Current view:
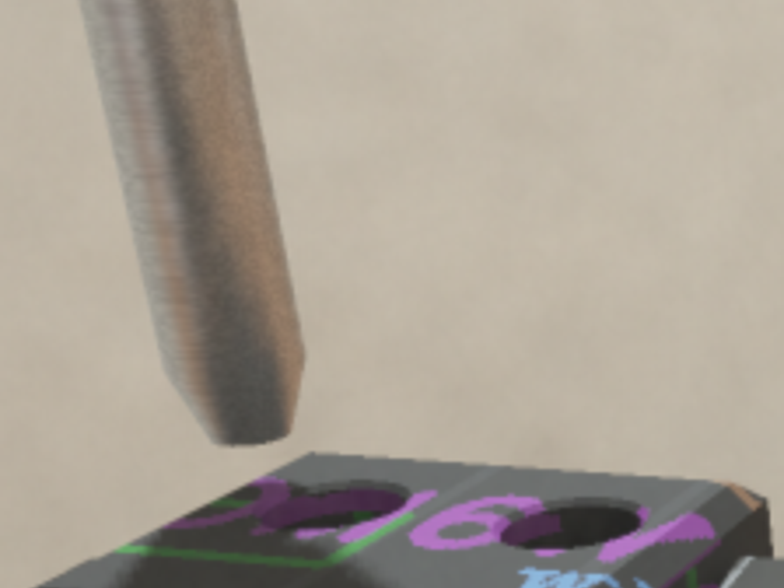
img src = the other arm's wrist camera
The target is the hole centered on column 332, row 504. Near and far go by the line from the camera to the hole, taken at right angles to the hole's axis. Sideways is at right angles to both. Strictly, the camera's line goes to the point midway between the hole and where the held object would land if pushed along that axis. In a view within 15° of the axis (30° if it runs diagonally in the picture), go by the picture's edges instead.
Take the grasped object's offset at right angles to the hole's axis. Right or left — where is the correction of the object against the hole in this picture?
Right

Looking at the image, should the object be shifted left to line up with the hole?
No

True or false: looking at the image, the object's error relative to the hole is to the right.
False

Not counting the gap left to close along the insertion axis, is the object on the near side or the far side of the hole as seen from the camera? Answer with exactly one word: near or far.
far

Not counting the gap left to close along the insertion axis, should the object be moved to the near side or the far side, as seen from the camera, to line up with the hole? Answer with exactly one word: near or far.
near

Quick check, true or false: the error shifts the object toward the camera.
False
